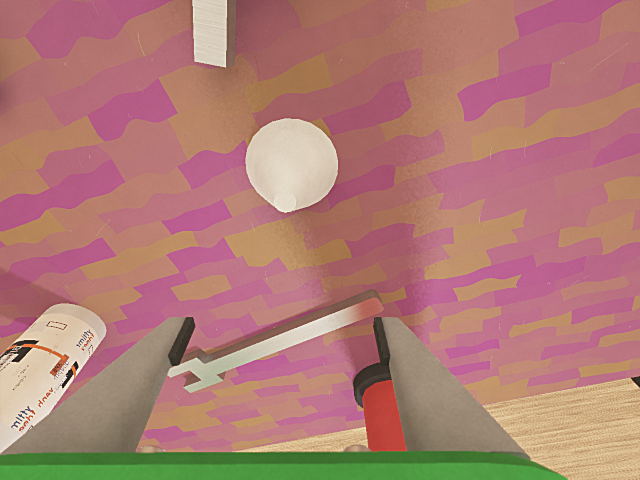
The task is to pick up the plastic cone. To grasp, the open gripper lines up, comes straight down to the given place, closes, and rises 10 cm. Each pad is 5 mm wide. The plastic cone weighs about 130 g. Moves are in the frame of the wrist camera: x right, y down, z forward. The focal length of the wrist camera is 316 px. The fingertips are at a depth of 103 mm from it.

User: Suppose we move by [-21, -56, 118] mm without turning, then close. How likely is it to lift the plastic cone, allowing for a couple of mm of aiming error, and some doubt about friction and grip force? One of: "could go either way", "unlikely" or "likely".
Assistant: could go either way
